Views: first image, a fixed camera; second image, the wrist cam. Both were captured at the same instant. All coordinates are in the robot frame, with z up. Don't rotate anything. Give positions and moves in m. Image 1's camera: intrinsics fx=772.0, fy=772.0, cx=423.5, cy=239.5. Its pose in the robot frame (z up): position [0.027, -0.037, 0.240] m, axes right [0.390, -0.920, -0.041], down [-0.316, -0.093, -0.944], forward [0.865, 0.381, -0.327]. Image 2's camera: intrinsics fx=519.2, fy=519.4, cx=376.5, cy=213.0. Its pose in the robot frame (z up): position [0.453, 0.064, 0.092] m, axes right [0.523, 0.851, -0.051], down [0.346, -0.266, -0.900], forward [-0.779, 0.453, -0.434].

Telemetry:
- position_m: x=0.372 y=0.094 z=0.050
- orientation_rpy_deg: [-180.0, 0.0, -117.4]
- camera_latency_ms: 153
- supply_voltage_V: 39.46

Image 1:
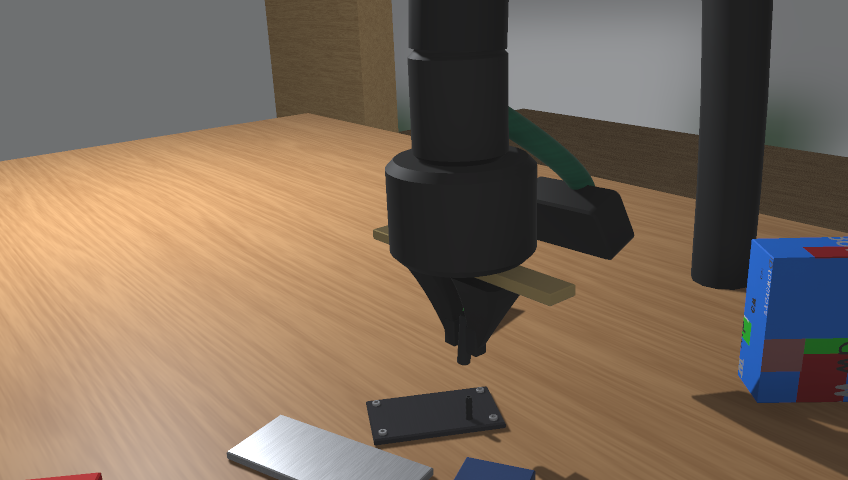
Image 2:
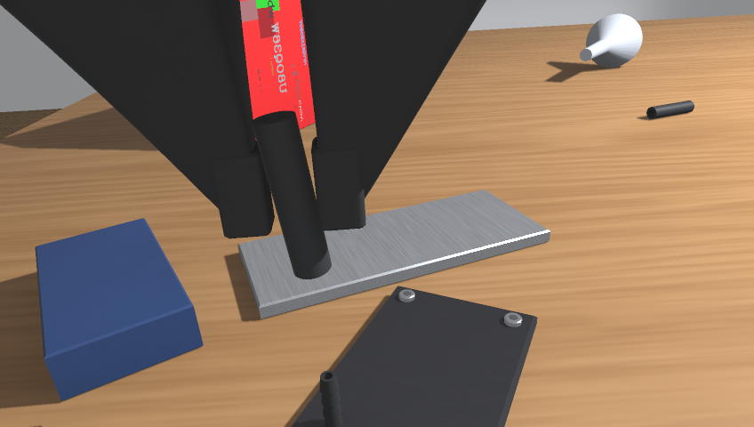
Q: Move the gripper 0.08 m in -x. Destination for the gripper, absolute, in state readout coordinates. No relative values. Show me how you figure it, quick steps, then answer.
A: Now at x=0.372 y=0.094 z=0.050
Move by x=-0.080 y=0.000 z=0.000
x: 0.372 - 0.080 = 0.292
y: 0.094 + 0.000 = 0.094
z: 0.050 + 0.000 = 0.050
Answer: x=0.292 y=0.094 z=0.050

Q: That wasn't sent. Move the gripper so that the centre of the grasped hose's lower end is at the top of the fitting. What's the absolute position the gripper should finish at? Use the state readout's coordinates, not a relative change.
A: x=0.376 y=0.093 z=0.027
